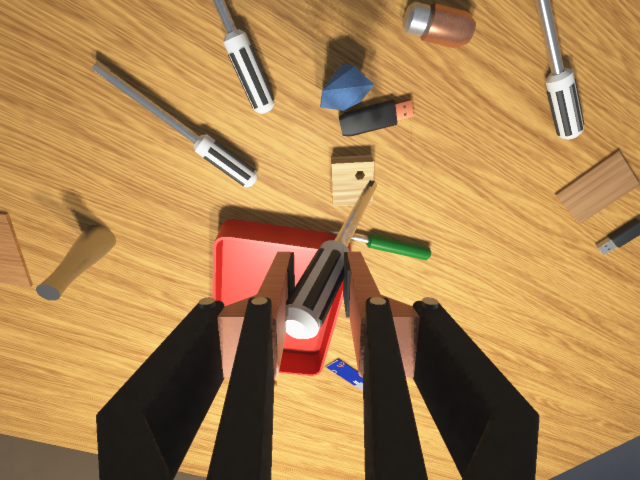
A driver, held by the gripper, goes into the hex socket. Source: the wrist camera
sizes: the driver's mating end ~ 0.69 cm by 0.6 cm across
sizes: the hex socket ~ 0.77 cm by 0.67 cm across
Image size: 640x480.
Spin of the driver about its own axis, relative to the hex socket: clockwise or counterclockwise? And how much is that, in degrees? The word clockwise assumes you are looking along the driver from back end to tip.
Unclear from this view: probably between 26.0° clockwise and 3.0° counterclockwise. A closer look or another angle would help.

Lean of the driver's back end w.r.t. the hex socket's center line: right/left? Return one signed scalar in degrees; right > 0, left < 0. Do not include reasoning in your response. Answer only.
-19.5

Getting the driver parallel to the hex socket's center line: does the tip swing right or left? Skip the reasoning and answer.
Left

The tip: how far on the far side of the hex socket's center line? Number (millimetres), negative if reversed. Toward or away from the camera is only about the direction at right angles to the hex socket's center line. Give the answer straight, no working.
-10.3

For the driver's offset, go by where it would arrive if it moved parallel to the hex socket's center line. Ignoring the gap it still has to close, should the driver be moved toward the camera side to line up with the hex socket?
No
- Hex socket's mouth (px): (360, 175)
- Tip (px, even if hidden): (372, 184)
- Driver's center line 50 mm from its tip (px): (351, 223)
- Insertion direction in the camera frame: [-0.01, -0.56, 0.83]
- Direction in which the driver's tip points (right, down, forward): [0.34, -0.54, 0.77]
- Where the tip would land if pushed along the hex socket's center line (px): (364, 160)
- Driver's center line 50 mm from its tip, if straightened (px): (385, 225)
